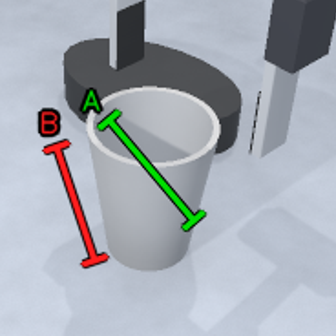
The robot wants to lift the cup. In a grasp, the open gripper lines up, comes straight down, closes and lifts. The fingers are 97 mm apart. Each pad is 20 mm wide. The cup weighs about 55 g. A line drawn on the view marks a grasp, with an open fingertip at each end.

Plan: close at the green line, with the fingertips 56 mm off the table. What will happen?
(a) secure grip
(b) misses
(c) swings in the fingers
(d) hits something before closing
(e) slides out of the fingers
a
